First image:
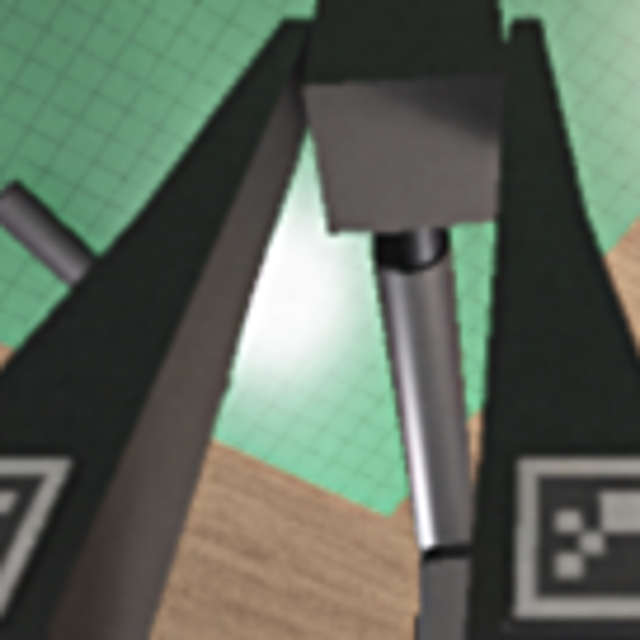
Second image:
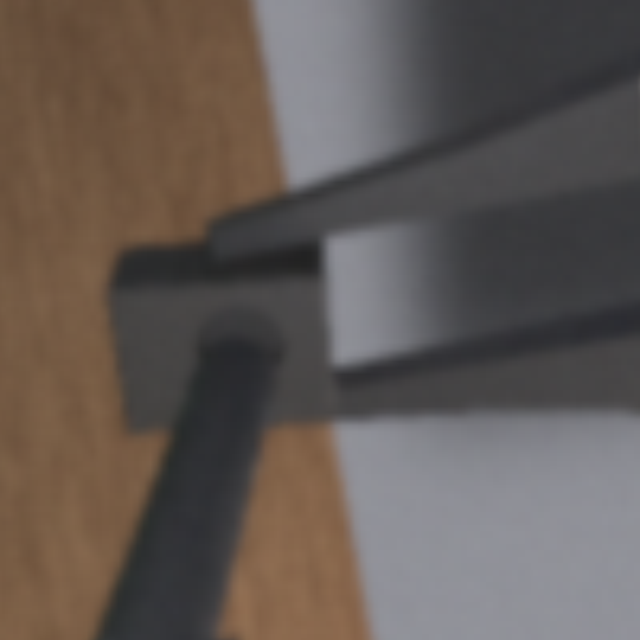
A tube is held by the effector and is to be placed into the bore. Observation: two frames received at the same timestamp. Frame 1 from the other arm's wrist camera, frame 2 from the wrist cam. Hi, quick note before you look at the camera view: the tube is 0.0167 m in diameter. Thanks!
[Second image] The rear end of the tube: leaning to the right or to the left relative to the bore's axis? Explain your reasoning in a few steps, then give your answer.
Tip at [236, 376]
50 mm back along its center line: [202, 490]
If it were straight, that would be at [224, 484]
The difference has a component of 21.8 px to the left
At about 5.99 px/mm, that's 21.8 / 5.99 = 3.6 mm
Its rear end leans asin(3.6 / 50) = 4° that way, so its tip points to the right
Answer: left
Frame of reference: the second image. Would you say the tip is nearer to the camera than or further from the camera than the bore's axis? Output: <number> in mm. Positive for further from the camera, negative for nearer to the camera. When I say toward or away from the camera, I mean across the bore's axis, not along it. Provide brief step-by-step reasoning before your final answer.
The second image: tip at [236, 376], bore at [240, 347]
The first image: tip at [410, 241], bore at [409, 162]
Let g be the gap along the axis, d the offset away from the second image's camera, and s the offset to the right in the second image
s ≈ 0.0 mm
In the second image it looks 5.7 mm out along the axis: 0.34 g + 0.94 d = 5.7
In the first image it looks 15.5 mm out along the axis: 0.77 g - 0.1 d + 0.63 s = 15.5
Solving: g = 20.0 mm, d = -1.2 mm
Answer: -1.2
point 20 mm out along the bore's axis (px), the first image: [416, 240]
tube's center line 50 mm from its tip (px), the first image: [429, 388]
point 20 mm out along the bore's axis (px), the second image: [236, 382]
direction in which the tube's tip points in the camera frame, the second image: [0.07, -0.54, 0.84]
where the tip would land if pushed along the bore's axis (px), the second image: [240, 342]
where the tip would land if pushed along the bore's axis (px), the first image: [403, 163]
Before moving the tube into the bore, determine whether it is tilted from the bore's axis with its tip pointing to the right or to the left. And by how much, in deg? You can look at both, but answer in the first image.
left, 1°
